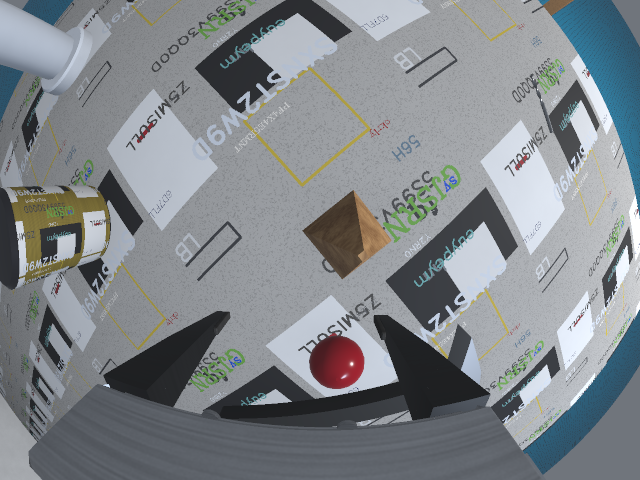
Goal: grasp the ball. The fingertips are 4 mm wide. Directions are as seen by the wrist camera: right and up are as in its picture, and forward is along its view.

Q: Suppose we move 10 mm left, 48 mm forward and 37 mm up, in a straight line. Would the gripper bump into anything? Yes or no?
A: Yes
